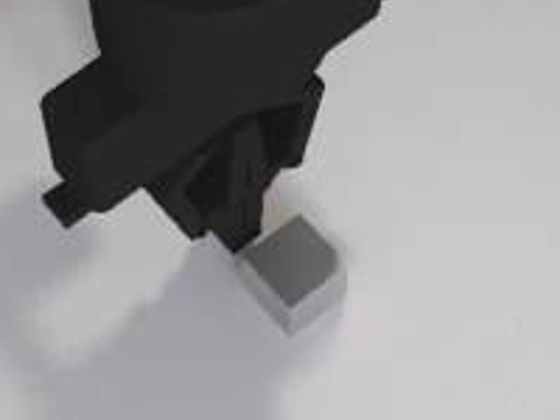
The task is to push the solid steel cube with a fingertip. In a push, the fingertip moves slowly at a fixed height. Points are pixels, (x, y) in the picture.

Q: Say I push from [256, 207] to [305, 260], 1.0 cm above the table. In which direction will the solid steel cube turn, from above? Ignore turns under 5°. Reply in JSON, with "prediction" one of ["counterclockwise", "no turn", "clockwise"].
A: {"prediction": "clockwise"}
